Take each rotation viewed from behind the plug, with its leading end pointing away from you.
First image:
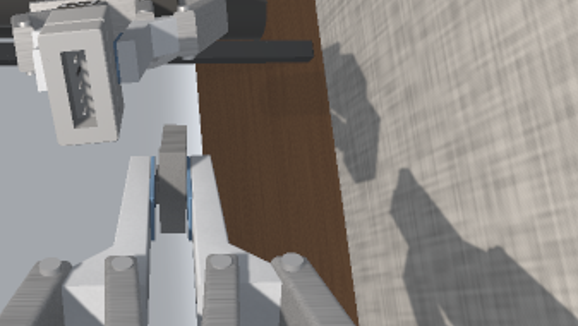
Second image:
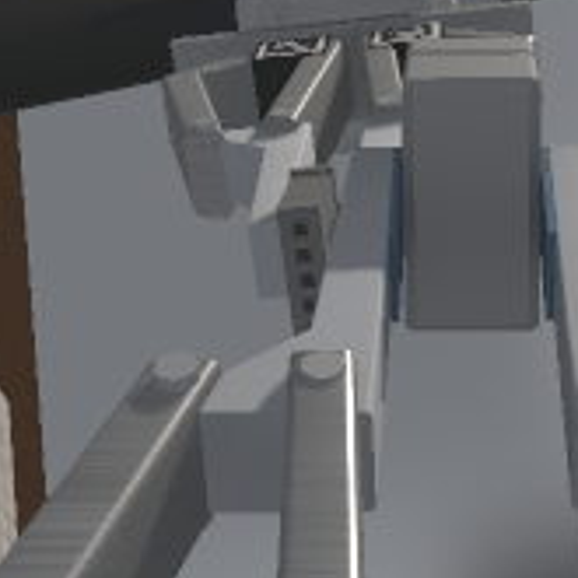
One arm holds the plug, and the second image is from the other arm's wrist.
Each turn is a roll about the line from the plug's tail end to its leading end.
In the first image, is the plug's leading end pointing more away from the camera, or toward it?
away

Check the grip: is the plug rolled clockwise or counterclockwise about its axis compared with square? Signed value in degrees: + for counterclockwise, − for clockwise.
0.0
